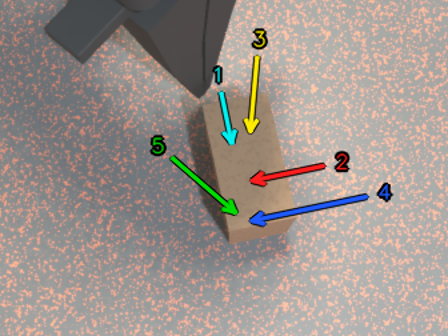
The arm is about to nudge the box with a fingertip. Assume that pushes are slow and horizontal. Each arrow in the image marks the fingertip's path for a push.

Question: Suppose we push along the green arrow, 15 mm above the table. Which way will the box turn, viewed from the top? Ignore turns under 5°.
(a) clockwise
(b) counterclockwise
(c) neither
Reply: b
